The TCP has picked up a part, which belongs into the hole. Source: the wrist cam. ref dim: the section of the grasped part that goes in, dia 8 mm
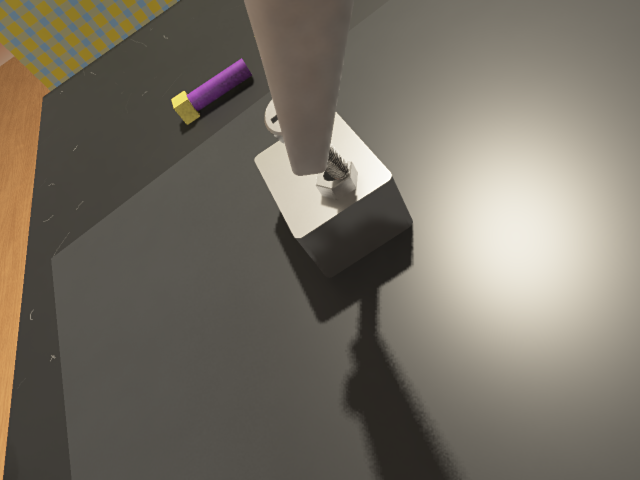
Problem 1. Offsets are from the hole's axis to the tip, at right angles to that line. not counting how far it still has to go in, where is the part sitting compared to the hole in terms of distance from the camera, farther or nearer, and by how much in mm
nearer, 3.8 mm
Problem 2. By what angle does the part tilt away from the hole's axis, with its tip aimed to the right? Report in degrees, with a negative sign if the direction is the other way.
+7
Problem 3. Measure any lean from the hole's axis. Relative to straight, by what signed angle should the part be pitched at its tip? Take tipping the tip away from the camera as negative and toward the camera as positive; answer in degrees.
+19°
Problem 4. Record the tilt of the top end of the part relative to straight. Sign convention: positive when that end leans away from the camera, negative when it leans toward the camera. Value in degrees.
-19°
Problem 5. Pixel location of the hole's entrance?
[333, 172]
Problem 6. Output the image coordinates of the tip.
[340, 170]
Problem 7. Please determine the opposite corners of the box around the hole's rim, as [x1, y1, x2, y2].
[323, 164, 343, 181]
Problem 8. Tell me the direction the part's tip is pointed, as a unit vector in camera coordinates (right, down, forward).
[0.40, 0.26, 0.88]
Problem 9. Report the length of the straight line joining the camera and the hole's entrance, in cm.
18.4 cm
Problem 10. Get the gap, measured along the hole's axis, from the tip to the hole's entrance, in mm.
2.5 mm
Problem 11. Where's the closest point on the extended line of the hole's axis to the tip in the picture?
[330, 168]
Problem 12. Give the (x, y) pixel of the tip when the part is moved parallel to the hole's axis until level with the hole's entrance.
[342, 174]
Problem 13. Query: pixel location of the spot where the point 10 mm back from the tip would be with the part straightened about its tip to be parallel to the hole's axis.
[329, 151]
